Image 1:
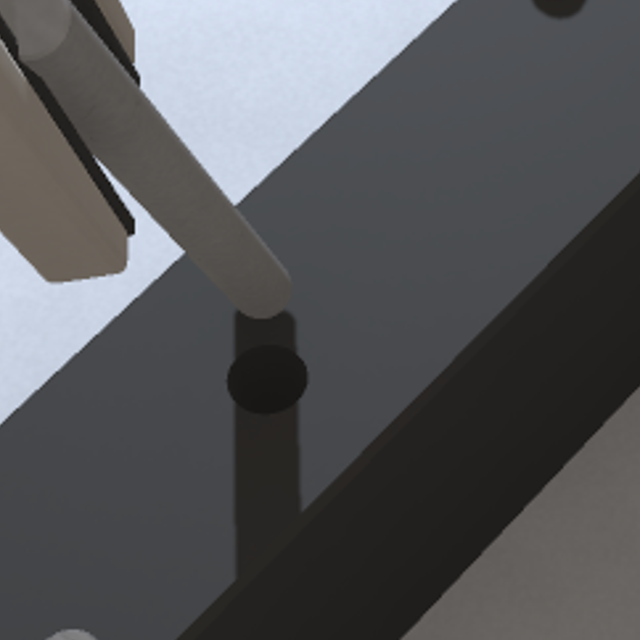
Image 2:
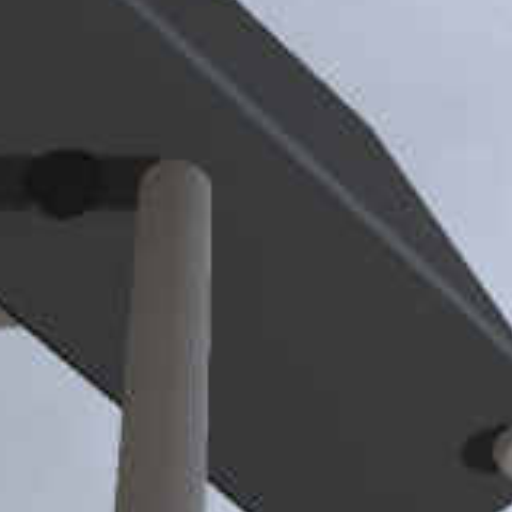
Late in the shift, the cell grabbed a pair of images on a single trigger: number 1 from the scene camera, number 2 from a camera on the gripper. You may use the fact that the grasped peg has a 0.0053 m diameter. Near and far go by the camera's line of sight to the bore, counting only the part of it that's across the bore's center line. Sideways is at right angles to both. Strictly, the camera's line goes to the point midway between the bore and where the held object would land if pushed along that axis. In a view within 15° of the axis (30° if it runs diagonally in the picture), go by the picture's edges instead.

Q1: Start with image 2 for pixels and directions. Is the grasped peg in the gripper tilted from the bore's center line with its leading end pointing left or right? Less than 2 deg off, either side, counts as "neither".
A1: right

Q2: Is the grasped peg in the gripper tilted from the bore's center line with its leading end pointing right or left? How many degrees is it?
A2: right, 14 deg

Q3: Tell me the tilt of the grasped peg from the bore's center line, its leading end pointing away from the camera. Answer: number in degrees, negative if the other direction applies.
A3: 14

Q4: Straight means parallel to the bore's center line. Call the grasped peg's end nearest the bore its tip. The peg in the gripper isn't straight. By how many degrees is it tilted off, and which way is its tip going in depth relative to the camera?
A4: 14°, tip away from the camera
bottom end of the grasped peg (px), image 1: (262, 289)
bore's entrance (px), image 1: (267, 379)
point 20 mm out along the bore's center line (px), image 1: (239, 249)
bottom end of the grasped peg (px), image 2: (175, 188)
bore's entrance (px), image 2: (64, 184)
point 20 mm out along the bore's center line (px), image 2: (139, 348)
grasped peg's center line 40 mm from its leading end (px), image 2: (160, 490)
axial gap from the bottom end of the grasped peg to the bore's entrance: 0.0010 m
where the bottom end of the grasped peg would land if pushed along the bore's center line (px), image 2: (172, 181)
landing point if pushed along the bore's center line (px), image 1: (263, 295)

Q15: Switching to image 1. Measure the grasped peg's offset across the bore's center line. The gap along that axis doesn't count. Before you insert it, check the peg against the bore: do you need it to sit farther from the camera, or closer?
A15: Closer
